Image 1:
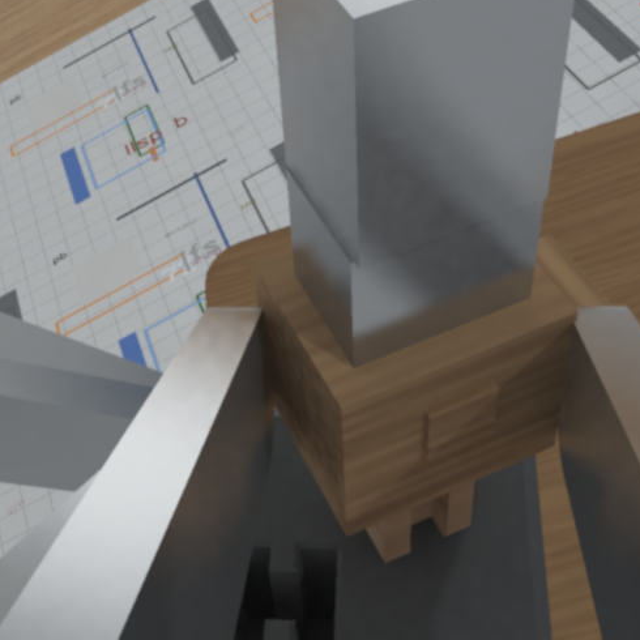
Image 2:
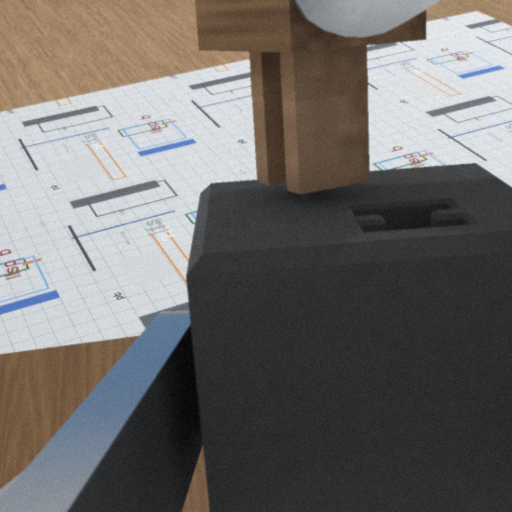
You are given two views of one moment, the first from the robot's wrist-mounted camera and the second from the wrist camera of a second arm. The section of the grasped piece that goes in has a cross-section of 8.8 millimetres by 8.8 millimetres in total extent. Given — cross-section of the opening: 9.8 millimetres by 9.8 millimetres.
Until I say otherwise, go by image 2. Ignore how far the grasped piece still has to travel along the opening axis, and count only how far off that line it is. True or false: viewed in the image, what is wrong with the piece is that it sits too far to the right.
False

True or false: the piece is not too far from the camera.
False

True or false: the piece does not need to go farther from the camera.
True
